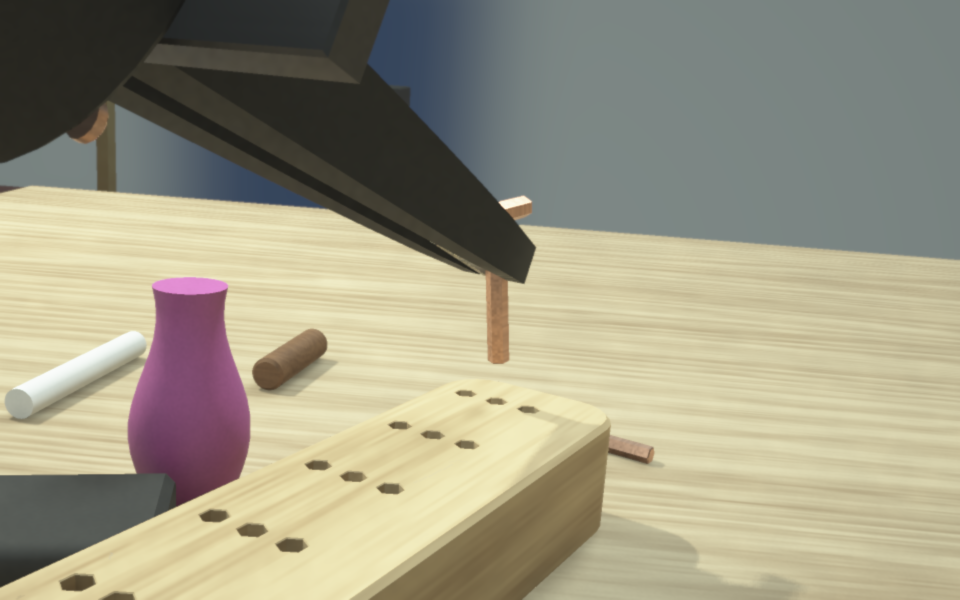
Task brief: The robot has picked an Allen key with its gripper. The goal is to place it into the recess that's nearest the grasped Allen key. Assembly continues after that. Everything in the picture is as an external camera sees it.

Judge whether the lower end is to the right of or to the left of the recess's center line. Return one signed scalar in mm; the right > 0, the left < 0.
-0.3

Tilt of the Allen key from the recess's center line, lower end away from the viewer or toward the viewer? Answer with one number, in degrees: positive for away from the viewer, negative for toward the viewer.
0.4

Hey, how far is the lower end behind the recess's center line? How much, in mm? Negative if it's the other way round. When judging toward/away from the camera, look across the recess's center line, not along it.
-0.6

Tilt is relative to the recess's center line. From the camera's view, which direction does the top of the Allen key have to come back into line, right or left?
Right

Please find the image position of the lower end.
(498, 361)

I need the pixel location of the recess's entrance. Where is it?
(496, 401)

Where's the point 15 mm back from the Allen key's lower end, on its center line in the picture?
(497, 293)

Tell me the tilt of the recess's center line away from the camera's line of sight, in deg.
70.6 degrees

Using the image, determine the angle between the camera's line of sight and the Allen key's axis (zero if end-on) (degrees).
72.6 degrees

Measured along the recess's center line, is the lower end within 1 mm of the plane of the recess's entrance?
no

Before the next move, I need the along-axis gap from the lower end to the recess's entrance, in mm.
9.1 mm

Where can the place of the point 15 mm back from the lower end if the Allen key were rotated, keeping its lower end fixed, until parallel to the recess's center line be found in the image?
(503, 293)

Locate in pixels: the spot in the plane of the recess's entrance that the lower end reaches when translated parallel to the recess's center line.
(495, 401)
